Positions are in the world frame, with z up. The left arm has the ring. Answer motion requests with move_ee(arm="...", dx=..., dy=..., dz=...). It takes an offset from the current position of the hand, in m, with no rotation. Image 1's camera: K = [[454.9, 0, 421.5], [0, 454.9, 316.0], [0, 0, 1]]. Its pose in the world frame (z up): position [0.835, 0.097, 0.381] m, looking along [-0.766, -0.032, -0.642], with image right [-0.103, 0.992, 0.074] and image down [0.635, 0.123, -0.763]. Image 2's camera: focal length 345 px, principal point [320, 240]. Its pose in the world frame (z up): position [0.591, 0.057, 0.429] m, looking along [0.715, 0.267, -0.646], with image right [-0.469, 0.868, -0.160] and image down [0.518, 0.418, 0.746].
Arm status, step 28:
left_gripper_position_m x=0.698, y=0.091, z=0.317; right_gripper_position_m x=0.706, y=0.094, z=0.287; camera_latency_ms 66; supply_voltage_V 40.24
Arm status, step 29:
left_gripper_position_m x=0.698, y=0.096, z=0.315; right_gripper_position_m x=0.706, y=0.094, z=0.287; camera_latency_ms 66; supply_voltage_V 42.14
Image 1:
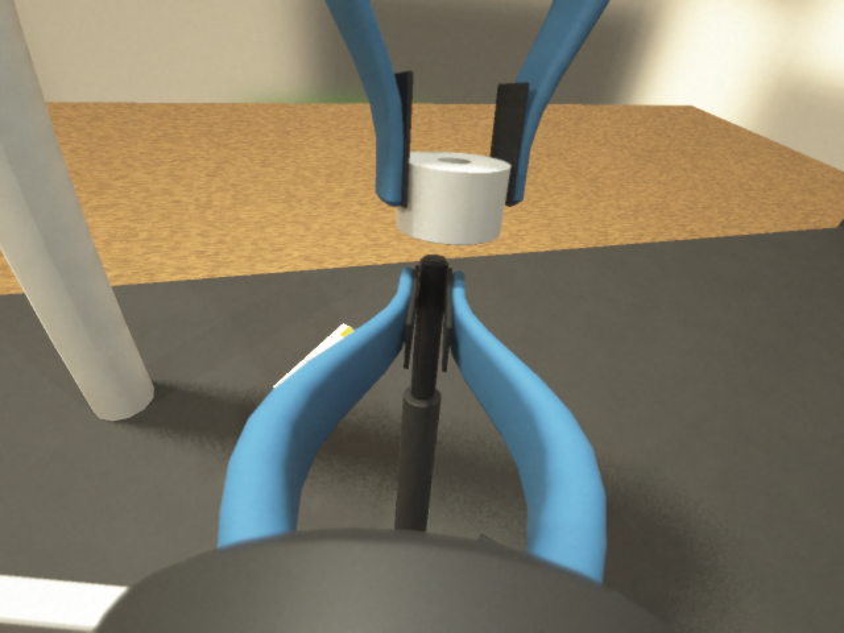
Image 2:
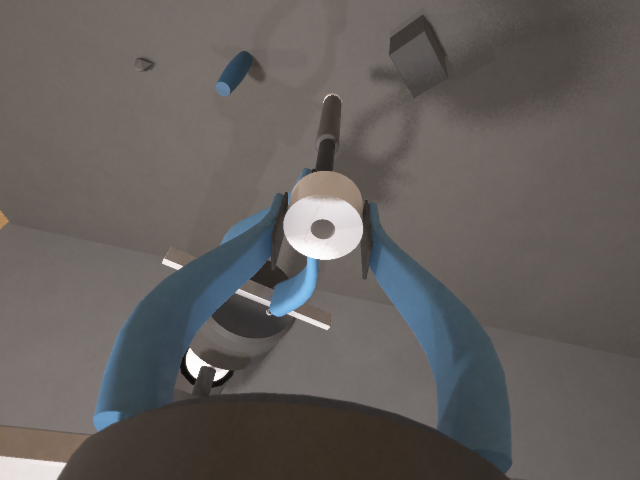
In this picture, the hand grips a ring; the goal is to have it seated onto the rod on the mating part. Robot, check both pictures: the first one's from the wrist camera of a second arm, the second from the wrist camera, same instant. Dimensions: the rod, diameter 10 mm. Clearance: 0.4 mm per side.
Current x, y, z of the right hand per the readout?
x=0.706, y=0.094, z=0.287
